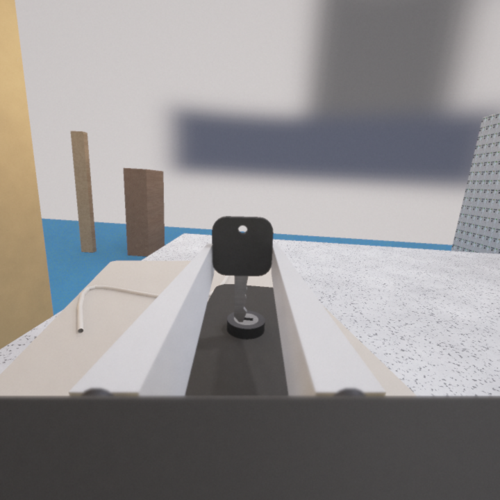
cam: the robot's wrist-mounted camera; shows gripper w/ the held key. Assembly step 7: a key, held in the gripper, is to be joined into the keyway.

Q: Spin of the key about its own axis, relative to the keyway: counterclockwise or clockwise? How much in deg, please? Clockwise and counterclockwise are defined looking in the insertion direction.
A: Can't tell exactly from this view: probably between 19° clockwise and 16° counterclockwise. A closer look or another angle would help.

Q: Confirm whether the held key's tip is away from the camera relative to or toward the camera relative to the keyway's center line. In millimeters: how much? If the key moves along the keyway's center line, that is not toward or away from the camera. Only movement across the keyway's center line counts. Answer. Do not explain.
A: 6.6 mm toward

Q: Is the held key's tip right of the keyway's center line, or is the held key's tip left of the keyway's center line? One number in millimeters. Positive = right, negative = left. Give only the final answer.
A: -2.6

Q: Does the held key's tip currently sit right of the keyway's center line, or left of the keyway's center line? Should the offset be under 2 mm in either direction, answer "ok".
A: Left

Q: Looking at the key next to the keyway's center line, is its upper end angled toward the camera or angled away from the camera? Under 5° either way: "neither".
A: neither

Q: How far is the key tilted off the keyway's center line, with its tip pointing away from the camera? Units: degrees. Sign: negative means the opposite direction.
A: 3

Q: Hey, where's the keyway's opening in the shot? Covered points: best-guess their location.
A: (246, 318)

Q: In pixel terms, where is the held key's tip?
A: (241, 320)

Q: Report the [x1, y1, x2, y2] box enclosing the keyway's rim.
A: [238, 317, 253, 321]

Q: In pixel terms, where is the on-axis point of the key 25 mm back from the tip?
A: (241, 274)

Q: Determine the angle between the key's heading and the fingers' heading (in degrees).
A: 93

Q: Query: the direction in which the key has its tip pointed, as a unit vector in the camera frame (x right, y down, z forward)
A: [-0.03, 0.96, 0.29]

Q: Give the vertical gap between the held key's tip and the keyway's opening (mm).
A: 2.4

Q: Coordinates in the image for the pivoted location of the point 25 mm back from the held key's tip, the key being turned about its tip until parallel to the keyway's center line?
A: (243, 273)

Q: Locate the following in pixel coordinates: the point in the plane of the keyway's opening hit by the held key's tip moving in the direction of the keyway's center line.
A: (240, 325)

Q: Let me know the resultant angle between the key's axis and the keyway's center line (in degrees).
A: 4
